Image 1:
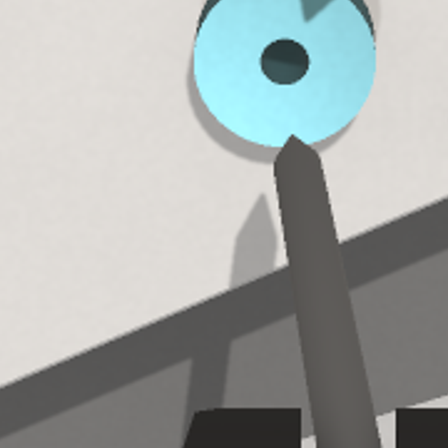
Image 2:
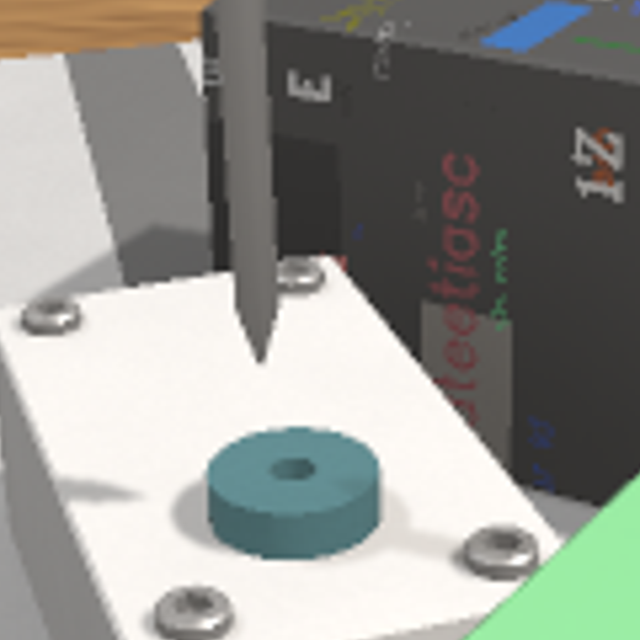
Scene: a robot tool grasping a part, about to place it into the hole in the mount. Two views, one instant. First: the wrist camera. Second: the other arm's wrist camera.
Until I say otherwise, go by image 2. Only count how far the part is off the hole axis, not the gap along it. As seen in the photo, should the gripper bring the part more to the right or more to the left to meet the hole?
It should bring it more to the right.
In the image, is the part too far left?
Yes
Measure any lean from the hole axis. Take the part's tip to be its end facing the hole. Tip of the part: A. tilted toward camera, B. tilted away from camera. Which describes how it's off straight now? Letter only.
B
